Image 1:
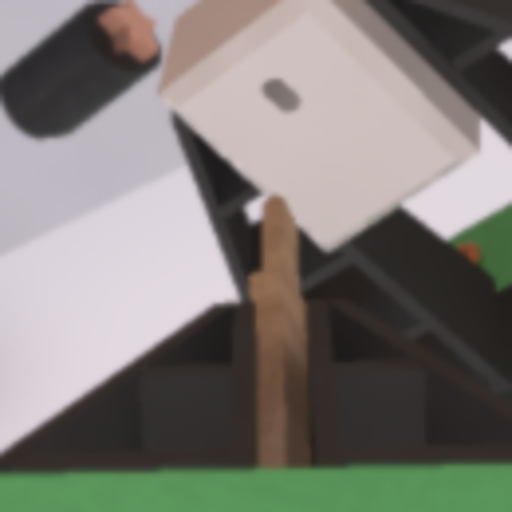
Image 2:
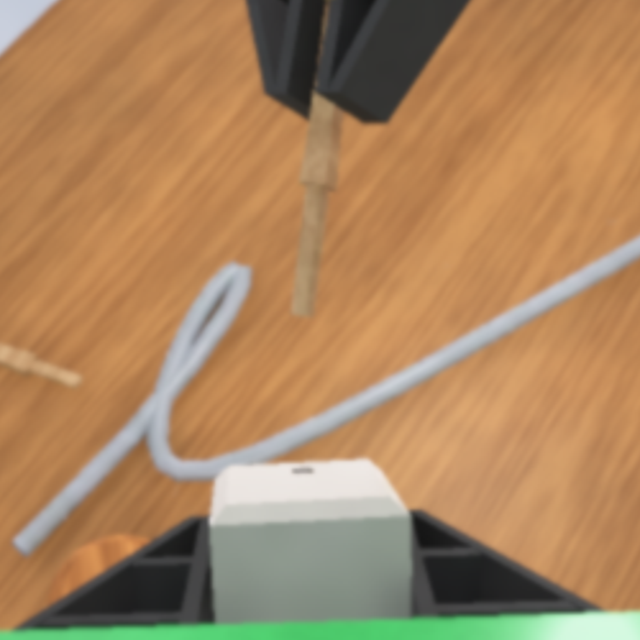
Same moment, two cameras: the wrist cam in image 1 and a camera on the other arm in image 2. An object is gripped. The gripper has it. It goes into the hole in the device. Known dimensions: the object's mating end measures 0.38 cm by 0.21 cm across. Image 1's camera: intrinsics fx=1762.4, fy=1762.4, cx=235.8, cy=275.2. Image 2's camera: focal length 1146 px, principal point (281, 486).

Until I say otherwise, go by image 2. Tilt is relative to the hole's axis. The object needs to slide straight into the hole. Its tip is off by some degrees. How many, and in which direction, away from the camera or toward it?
3 degrees, toward the camera.

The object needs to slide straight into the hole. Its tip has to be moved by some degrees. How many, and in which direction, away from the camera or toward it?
3 degrees, away from the camera.

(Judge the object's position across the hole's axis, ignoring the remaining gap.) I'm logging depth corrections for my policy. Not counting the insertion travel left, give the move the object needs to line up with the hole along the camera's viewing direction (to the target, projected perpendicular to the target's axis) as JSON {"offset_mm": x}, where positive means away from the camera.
{"offset_mm": 1}

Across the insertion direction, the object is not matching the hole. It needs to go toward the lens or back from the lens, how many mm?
Back from the lens, 1 mm.

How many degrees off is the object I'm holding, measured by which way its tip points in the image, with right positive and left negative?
-9°

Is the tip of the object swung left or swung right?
It's swung left.

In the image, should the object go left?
Yes

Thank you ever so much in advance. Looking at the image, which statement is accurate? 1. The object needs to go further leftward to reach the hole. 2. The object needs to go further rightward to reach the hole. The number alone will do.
1

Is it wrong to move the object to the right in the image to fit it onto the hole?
Yes
